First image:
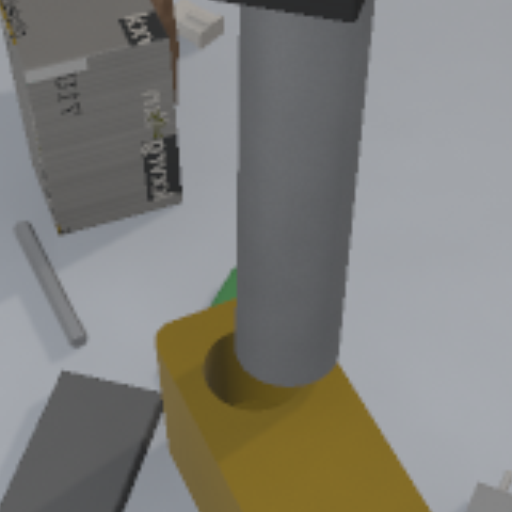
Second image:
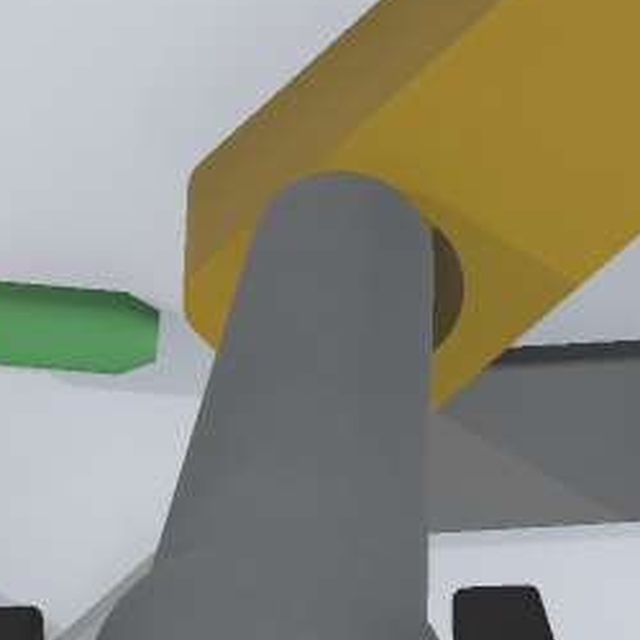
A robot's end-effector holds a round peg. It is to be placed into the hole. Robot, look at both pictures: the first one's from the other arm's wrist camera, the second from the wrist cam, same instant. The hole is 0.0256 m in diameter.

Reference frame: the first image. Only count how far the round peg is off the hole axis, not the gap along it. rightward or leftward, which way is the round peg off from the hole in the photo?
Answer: rightward
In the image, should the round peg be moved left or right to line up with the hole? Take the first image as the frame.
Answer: Left
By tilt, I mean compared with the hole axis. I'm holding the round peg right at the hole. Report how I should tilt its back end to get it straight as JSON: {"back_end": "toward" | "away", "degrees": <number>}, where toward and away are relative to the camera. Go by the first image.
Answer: {"back_end": "toward", "degrees": 7}
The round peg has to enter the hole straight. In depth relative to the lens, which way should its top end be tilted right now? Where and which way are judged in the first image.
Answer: Toward the lens
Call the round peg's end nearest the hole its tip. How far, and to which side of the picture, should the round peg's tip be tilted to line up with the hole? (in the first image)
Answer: 2° to the right
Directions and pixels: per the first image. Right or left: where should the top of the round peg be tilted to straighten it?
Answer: left
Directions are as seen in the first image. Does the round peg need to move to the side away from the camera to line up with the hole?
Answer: No
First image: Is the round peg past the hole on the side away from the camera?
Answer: Yes
